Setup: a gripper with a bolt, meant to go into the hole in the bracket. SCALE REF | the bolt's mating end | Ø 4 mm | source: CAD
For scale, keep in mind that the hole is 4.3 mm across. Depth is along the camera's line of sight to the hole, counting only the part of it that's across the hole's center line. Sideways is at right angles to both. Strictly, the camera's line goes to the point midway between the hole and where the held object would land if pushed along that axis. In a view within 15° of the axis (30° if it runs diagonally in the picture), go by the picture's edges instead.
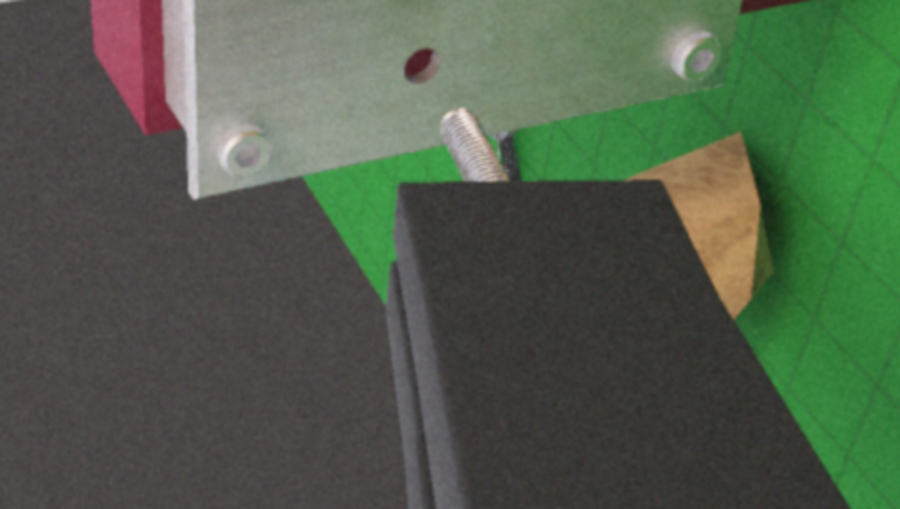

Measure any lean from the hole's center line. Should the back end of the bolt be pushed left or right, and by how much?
Right, 9°

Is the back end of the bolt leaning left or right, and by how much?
Left, 9°

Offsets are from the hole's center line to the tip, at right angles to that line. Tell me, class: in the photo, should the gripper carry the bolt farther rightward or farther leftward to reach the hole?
It should carry it farther rightward.
